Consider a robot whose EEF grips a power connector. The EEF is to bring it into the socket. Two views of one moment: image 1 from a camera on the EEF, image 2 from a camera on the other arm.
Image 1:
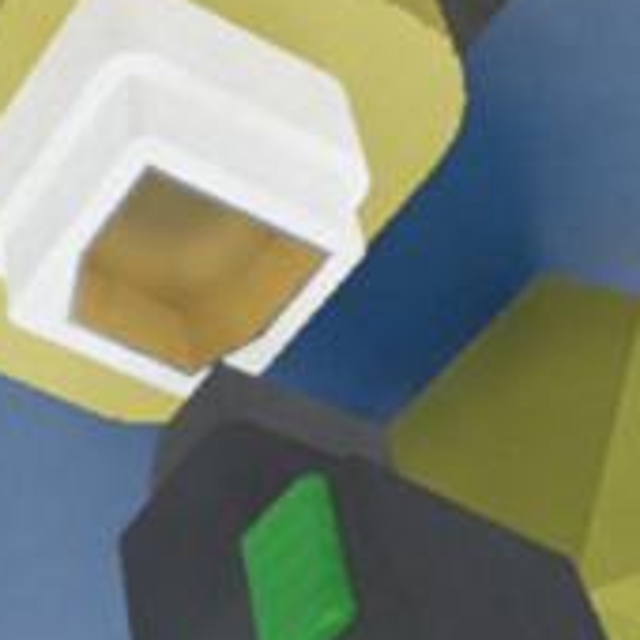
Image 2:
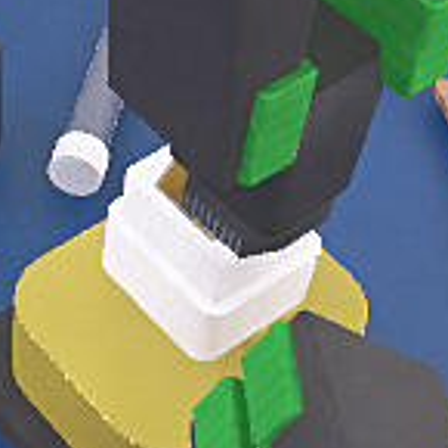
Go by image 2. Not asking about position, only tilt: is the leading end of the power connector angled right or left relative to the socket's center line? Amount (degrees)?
0 deg
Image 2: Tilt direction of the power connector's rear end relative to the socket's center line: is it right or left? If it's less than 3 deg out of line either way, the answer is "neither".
neither
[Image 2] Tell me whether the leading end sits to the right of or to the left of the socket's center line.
right
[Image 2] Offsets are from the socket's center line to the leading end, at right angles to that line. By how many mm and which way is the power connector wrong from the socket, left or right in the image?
4.2 mm right
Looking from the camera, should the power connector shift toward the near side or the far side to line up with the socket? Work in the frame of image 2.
Far side
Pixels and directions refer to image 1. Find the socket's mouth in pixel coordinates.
[184, 281]
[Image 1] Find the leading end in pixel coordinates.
[251, 451]
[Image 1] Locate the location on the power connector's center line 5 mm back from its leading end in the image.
[259, 491]
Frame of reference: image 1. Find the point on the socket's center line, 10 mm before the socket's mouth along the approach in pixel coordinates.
[198, 356]
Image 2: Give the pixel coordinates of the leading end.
[248, 208]
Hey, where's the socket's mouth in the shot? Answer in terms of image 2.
[223, 188]
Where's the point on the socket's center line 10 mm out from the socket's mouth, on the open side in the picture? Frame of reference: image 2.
[234, 142]
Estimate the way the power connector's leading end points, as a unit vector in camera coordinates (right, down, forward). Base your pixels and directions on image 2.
[-0.05, 0.53, 0.85]
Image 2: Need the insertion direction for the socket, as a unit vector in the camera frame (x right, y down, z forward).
[-0.05, 0.53, 0.85]
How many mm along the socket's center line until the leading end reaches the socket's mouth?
9.7 mm
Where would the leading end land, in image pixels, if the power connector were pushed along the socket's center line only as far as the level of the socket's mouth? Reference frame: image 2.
[236, 251]
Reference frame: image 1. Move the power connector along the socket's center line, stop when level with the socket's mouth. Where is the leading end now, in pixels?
[236, 378]
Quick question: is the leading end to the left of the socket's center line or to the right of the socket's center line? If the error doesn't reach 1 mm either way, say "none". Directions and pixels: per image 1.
right
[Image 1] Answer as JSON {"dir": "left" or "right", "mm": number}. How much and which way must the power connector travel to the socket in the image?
{"dir": "left", "mm": 2.8}
